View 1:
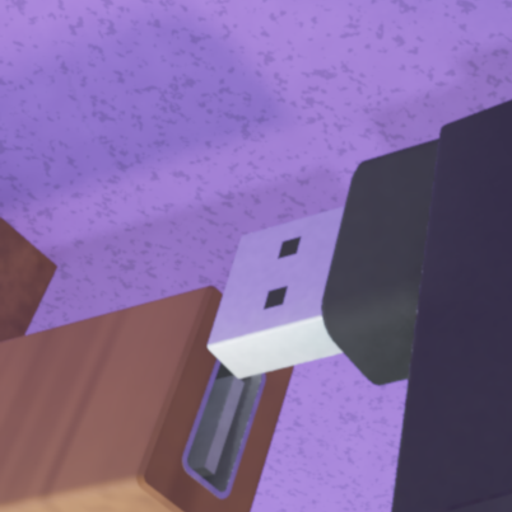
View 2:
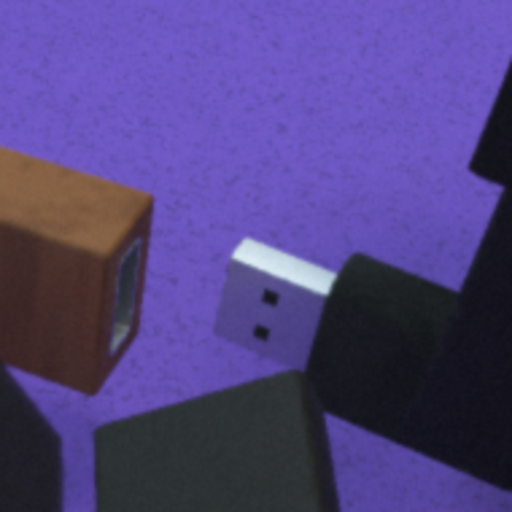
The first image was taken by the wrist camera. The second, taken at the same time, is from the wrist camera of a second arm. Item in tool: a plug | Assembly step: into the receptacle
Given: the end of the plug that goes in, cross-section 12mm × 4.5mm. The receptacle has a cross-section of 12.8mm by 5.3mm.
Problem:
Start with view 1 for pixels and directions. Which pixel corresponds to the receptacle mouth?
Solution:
(225, 416)
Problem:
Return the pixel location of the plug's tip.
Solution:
(238, 305)
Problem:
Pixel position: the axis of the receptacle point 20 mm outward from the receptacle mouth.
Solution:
(418, 373)
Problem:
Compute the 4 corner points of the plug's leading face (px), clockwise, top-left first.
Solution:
(239, 234), (269, 267), (237, 380), (204, 347)
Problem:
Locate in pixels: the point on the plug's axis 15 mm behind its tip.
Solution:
(399, 262)
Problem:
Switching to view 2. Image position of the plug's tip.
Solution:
(227, 285)
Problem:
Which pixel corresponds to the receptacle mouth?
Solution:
(125, 297)
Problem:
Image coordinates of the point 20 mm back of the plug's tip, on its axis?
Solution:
(390, 353)
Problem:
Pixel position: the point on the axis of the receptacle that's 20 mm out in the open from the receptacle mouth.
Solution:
(295, 355)
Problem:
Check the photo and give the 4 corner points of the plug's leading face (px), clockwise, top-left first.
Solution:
(245, 235), (226, 314), (211, 335), (229, 255)
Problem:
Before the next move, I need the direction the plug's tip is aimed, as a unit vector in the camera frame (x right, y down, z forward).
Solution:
[-0.88, -0.37, 0.32]
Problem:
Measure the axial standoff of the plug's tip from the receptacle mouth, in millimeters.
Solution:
8.7 mm
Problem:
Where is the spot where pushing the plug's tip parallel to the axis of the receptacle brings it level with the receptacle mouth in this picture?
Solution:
(158, 262)
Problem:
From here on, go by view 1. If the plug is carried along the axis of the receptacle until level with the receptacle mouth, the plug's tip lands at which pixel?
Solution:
(156, 327)
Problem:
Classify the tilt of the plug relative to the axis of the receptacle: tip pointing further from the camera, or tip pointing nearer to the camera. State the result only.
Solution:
Nearer
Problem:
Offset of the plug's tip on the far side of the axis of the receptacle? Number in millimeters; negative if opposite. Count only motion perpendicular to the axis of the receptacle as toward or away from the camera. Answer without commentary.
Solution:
-6.1
